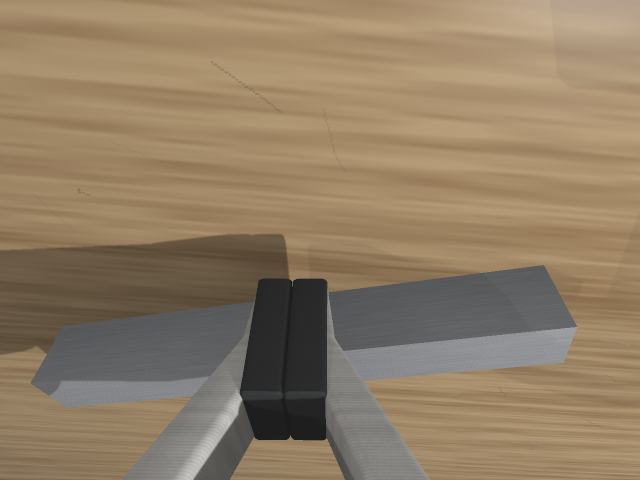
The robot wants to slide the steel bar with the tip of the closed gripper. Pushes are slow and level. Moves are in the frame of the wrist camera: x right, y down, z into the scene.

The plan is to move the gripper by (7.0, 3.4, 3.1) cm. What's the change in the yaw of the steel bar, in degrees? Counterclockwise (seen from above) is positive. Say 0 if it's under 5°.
-25
